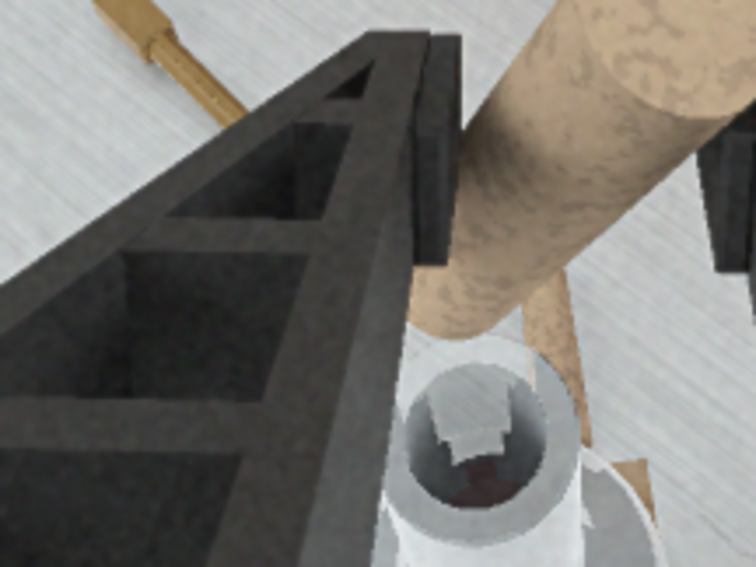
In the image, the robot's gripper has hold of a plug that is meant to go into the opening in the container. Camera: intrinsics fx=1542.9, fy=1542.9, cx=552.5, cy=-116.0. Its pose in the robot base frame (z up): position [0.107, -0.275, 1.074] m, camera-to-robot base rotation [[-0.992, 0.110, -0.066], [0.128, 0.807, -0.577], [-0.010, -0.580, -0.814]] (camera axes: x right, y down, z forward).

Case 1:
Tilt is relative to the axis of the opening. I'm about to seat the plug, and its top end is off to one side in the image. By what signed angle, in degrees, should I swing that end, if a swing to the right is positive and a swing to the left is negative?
-23.5°
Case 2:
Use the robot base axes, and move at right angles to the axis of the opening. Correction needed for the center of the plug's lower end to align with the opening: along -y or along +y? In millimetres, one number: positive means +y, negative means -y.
5.7
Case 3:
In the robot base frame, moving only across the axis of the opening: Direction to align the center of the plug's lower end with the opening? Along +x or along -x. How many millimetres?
-x, 0.3 mm
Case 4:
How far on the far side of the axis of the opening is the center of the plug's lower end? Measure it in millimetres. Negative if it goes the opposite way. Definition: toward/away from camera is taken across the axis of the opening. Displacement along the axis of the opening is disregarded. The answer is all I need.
5.7
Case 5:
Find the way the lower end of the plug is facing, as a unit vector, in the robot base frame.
[0.40, -0.02, -0.92]
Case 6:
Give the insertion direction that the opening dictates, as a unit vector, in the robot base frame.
[0.00, 0.00, -1.00]
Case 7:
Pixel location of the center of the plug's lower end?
(448, 271)
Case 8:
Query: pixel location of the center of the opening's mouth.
(475, 434)
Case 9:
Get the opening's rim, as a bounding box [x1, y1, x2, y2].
[403, 362, 547, 509]
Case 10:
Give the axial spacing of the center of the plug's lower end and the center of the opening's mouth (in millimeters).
25.7 mm
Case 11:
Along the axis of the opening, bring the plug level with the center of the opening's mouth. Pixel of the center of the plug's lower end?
(466, 373)
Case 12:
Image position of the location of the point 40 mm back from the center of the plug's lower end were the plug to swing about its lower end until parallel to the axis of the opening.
(405, 21)
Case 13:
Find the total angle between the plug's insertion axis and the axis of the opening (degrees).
23.7°
